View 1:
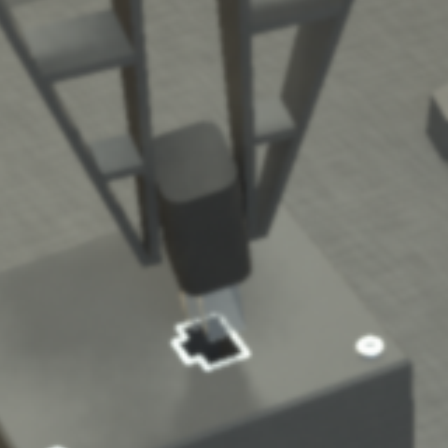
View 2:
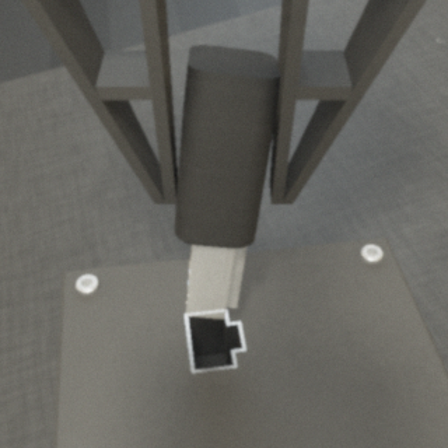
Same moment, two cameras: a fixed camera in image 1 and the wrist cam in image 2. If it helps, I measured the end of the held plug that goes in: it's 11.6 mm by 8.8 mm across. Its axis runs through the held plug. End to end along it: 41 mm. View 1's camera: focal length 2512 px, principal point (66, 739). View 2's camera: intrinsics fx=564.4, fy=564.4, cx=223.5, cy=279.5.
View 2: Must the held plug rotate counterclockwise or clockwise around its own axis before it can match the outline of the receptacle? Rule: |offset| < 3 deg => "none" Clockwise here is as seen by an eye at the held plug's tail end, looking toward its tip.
Counterclockwise
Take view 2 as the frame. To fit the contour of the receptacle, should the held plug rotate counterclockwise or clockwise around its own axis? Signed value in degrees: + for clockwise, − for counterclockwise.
-8
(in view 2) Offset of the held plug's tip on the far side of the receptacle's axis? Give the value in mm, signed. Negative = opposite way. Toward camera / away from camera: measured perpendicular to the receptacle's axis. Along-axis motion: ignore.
3.0
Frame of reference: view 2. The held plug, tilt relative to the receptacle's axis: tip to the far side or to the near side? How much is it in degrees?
15 deg to the near side
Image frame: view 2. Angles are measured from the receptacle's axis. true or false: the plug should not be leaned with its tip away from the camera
false
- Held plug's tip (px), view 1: (217, 310)
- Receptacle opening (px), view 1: (212, 341)
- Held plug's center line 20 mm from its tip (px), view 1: (205, 240)
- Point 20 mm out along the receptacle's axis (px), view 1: (204, 249)
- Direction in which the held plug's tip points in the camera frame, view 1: [0.15, 0.42, 0.89]
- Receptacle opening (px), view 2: (210, 339)
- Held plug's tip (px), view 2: (205, 297)
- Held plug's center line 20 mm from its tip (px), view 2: (217, 197)
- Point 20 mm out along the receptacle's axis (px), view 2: (207, 270)
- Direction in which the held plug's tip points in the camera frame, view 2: [-0.11, 0.81, 0.57]
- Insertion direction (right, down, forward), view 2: [0.00, 0.64, 0.77]
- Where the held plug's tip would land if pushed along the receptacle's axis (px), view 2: (206, 326)
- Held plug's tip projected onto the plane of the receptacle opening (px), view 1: (220, 350)
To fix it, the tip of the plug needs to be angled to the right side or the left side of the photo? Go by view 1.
It needs to be angled to the left side.
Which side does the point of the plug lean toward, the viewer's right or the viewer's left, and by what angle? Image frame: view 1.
The viewer's right, 3°
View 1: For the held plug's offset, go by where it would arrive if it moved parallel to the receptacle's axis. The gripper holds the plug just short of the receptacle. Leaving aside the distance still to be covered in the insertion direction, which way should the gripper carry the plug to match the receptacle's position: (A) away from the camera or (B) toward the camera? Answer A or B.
A
